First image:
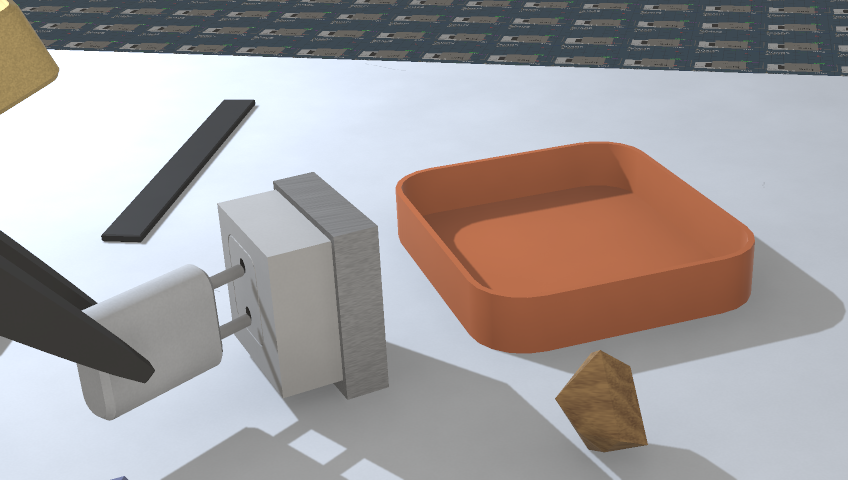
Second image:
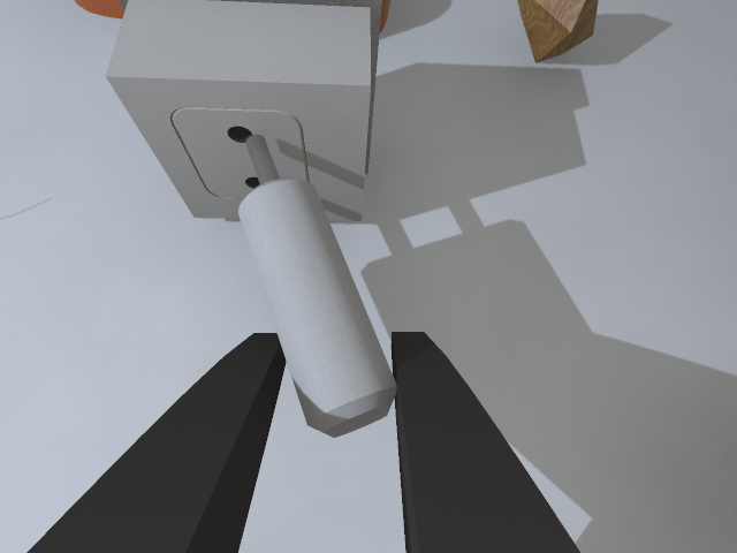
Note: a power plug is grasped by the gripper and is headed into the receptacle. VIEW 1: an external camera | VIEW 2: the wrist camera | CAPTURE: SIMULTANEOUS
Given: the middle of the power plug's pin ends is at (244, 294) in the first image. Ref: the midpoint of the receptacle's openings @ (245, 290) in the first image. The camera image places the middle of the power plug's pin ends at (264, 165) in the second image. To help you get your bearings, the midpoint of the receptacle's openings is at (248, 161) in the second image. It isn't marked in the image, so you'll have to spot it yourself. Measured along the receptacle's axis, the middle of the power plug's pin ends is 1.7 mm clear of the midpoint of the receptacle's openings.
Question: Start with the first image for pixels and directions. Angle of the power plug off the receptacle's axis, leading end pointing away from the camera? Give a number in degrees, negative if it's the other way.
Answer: 19
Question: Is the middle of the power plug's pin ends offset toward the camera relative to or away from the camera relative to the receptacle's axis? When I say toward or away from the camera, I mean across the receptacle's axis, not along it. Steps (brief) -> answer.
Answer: The first image: leading end at (244, 294), receptacle at (245, 290)
The second image: leading end at (264, 165), receptacle at (248, 161)
Let g be the gap along the axis, d the offset away from the first image's camera, and s the offset downward in the first image
s ≈ 1.5 mm
In the first image it looks 0.7 mm out along the axis: 0.97 g + 0.25 d = 0.7
In the second image it looks 3.7 mm across the axis (right is positive): -0.72 d + 0.69 s = 3.7
Solving: g = 1.7 mm, d = -3.7 mm
So: Toward
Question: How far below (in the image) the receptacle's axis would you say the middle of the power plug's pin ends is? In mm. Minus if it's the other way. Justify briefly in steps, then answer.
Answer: Leading end at (244, 294), receptacle at (245, 290)
Gap along the axis ≈ 1.7 mm
Pushed straight in, it lands at (249, 293)
Its miss has a component of 4.2 px down in the image
Scale that way ≈ 2.88 px/mm
Offset = 4.2 / 2.88 = 1.5 mm
So: 1.5
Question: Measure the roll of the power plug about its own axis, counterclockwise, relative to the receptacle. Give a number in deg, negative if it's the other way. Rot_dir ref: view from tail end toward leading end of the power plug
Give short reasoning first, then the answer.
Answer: Across its leading end, its midline runs from (240, 264) to (249, 324)
Matched to the receptacle, that would run from (241, 264) to (247, 324)
So it's rolled about 3° counterclockwise
So: 3
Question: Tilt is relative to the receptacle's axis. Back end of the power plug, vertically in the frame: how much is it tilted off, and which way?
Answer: 9°, down
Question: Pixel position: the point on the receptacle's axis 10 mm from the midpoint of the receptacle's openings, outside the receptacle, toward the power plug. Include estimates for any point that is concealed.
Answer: (218, 297)
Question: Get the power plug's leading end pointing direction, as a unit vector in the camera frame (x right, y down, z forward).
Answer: [0.66, -0.34, 0.67]
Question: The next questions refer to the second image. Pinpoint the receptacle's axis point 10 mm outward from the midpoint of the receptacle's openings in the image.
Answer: (244, 195)
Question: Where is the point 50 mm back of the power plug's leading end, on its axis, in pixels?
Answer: (334, 355)
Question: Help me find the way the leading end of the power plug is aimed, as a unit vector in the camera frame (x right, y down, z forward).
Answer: [-0.37, -0.86, 0.35]
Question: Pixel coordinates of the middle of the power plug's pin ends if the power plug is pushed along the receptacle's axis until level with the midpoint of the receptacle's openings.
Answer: (264, 160)
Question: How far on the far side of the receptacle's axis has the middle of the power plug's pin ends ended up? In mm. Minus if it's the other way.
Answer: -1.4
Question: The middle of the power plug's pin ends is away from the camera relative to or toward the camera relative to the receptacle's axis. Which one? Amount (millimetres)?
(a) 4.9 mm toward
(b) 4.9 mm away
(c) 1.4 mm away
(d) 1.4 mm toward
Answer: d
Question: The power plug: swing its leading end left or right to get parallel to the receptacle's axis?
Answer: Right
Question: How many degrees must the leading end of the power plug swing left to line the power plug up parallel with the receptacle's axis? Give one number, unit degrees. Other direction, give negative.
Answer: -20
